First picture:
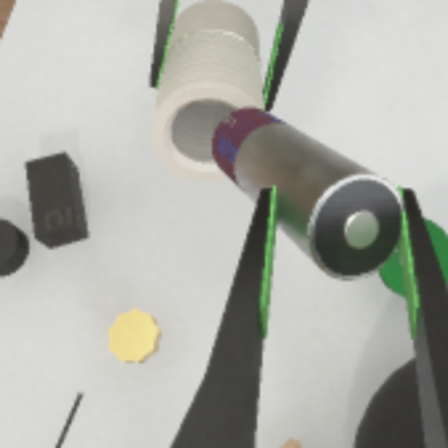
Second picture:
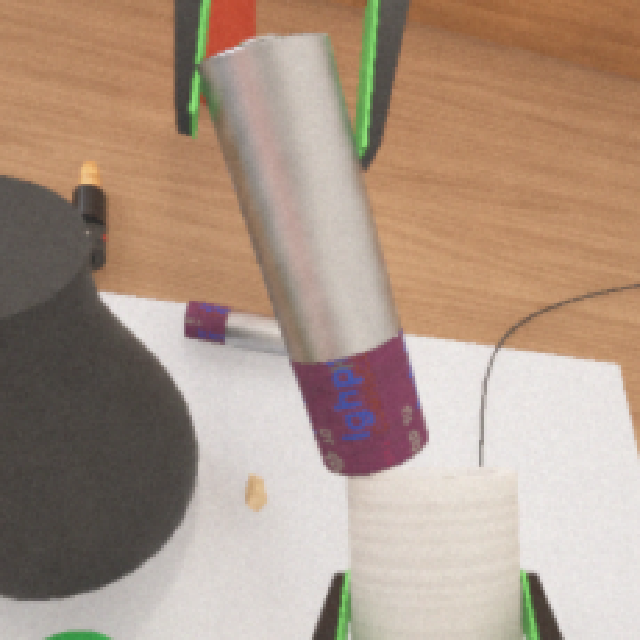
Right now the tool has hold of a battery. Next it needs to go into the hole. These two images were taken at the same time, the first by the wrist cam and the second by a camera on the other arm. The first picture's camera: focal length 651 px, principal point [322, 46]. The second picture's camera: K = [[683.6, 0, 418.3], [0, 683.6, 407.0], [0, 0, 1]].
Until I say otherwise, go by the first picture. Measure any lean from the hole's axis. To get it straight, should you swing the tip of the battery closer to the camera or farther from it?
closer
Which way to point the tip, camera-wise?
Toward the camera.
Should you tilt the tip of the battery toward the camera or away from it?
toward
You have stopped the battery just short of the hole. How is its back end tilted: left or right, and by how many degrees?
Right, 16°
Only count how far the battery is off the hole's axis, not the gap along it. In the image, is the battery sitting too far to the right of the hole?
Yes
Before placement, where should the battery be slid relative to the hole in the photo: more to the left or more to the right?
It should be slid more to the left.
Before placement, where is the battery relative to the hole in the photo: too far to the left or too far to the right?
It's too far to the right.
